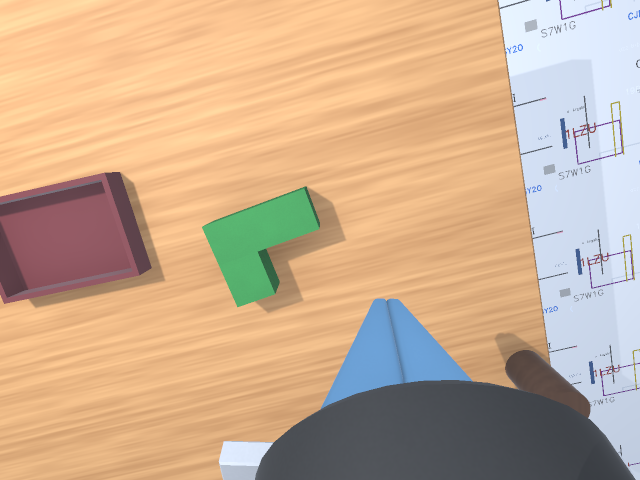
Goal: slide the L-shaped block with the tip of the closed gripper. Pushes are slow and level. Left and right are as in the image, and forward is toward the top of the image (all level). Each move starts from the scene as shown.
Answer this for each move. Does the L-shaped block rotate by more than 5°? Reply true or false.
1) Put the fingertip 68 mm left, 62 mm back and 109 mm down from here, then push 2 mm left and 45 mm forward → false
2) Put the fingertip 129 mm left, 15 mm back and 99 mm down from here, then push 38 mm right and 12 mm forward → false
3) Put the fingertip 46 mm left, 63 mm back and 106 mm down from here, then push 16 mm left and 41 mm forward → false
